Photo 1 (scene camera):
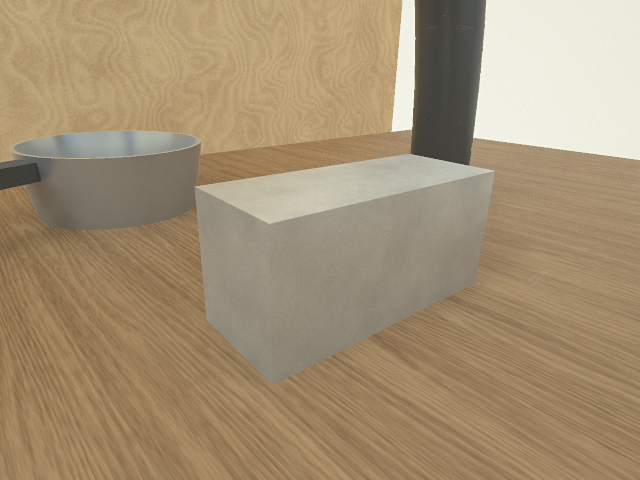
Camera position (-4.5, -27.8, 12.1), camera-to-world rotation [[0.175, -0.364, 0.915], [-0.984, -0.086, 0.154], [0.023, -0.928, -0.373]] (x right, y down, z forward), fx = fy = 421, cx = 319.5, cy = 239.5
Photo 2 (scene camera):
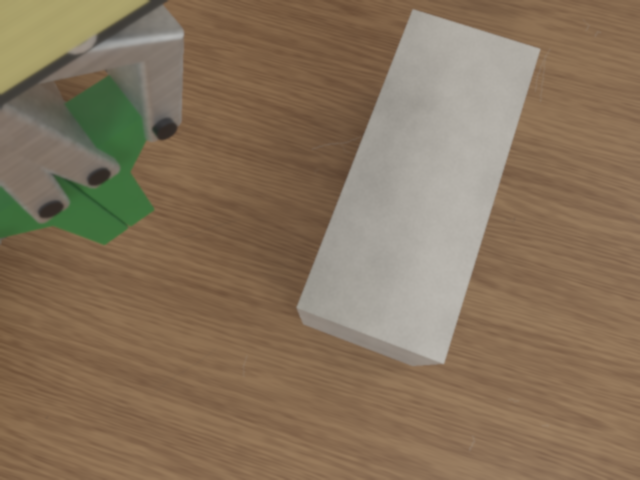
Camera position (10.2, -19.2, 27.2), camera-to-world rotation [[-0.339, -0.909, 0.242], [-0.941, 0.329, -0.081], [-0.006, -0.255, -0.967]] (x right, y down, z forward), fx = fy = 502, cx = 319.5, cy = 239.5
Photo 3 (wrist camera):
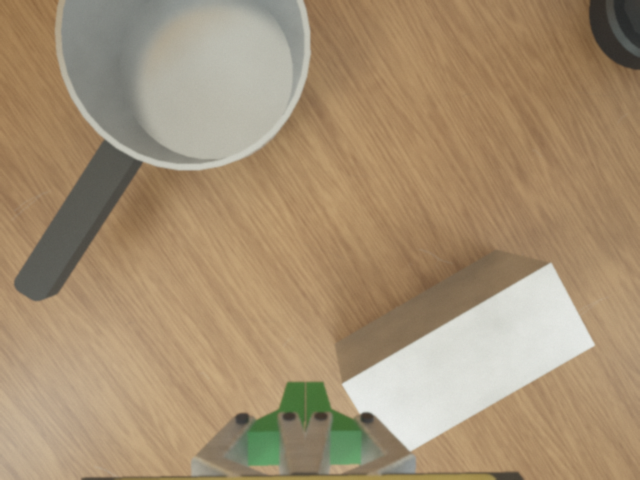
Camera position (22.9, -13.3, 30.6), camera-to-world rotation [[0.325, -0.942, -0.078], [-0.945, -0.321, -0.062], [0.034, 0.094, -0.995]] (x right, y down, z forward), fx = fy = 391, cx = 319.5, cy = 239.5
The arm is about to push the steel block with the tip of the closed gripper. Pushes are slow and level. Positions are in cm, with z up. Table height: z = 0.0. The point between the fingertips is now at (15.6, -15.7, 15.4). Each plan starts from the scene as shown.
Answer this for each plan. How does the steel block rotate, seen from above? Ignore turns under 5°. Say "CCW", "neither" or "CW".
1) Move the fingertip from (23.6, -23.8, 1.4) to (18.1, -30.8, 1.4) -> CW
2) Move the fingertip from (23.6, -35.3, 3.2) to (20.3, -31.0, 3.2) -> neither
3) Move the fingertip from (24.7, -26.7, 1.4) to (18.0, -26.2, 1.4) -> CW
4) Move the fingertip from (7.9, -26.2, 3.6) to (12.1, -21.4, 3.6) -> CW
